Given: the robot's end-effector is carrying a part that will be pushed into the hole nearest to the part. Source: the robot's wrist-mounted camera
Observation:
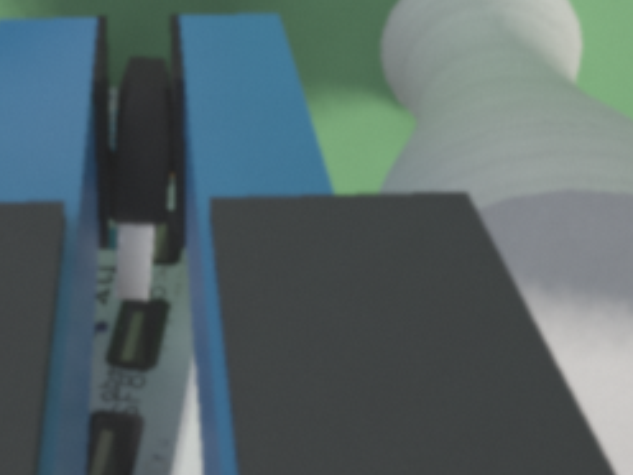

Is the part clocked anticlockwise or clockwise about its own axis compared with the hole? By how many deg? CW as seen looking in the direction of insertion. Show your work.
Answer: Across its tip, its midline runs from (115, 274) to (148, 276)
Matched to the hole, that would run from (115, 273) to (147, 278)
So it's rolled about 10° anticlockwise
So: 10° anticlockwise
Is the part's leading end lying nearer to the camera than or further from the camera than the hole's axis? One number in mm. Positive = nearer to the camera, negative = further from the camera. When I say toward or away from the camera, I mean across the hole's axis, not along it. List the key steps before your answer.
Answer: Tip at (131, 275), hole at (138, 331)
Gap along the axis ≈ 8.2 mm
Pushed straight in, it lands at (133, 323)
Its miss has a component of 8.4 px further from the camera
Scale that way ≈ 4.85 px/mm
Offset = 8.4 / 4.85 = 1.7 mm
So: -1.7
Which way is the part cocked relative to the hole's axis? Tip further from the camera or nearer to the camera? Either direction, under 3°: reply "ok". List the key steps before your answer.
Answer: Tip at (131, 275)
30 mm back along its center line: (147, 72)
If it were straight, that would be at (125, 82)
The difference has a component of 11.0 px further from the camera
At about 3.59 px/mm, that's 11.0 / 3.59 = 3.1 mm
Its rear end leans asin(3.1 / 30) = 6° that way, so its tip points nearer to the camera
So: Nearer
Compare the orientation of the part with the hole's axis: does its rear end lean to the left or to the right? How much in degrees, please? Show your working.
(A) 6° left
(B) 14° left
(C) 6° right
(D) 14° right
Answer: Tip at (131, 275)
30 mm back along its center line: (147, 72)
If it were straight, that would be at (125, 82)
The difference has a component of 22.7 px to the right
At about 7.78 px/mm, that's 22.7 / 7.78 = 2.9 mm
Its rear end leans asin(2.9 / 30) = 6° that way, so its tip points to the left
So: C
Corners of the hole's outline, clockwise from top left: (129, 300), (163, 303), (148, 364), (112, 361)
